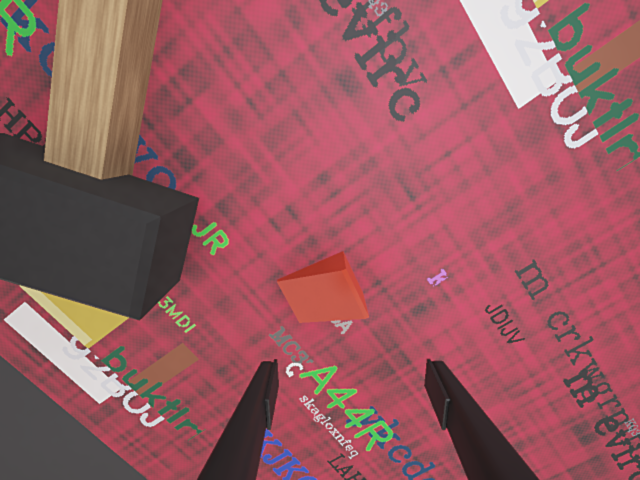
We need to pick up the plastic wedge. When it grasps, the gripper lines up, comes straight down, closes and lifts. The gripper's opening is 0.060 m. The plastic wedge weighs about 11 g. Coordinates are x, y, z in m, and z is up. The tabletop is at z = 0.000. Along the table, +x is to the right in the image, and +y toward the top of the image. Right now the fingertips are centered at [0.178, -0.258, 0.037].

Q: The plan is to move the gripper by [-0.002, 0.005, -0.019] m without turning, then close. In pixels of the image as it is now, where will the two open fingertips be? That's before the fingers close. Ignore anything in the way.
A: [279, 335] and [410, 334]

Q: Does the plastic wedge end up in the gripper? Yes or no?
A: No
